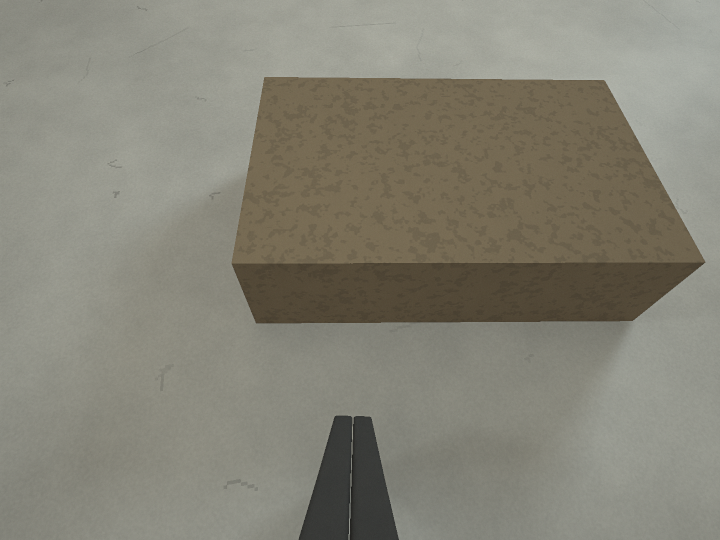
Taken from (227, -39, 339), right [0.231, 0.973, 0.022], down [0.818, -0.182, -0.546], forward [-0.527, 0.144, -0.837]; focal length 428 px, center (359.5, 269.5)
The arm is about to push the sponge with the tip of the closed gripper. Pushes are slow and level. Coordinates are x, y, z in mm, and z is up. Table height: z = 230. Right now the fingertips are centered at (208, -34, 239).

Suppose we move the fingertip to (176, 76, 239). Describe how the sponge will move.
It slides, and turns counterclockwise by about 15° (seen from above).
